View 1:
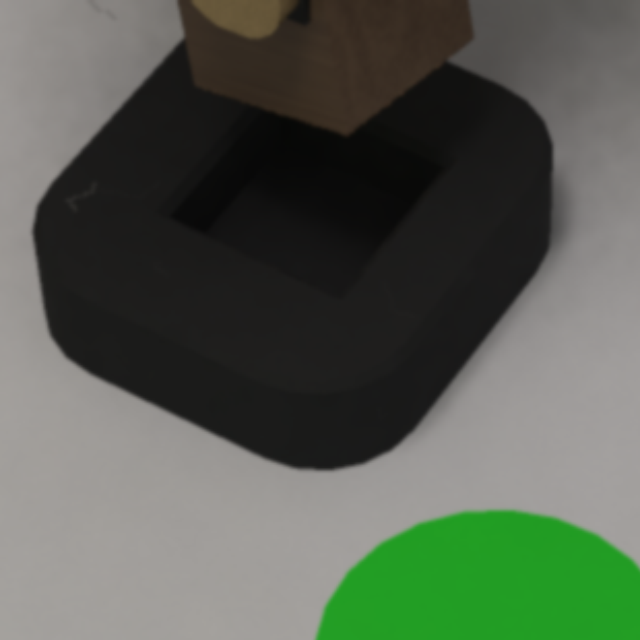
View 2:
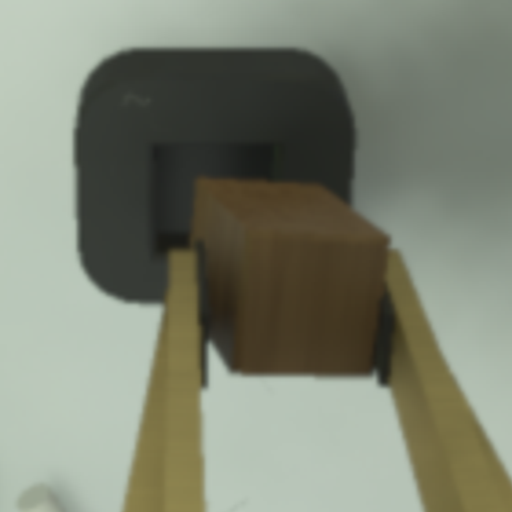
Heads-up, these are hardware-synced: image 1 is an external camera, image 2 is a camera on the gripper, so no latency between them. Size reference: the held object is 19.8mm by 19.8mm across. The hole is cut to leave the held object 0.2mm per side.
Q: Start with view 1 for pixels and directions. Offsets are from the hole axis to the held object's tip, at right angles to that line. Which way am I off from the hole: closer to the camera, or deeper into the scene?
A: Deeper into the scene.
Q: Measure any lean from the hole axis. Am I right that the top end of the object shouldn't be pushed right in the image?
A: No
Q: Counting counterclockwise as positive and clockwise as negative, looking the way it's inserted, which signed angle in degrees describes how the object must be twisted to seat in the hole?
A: 6°
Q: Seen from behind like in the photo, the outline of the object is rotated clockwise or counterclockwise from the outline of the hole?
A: clockwise
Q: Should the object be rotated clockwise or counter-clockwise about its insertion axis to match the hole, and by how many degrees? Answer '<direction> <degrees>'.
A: counter-clockwise 6
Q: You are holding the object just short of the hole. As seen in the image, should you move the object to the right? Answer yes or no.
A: No
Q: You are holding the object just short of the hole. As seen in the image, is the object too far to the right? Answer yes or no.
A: Yes
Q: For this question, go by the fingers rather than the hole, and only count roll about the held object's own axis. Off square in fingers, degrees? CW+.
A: +5°
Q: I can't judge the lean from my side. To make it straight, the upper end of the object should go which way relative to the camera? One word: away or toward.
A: toward
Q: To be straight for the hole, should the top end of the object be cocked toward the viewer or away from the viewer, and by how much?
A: Toward the viewer, 16°
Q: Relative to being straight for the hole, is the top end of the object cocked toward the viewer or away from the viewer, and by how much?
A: Away from the viewer, 16°
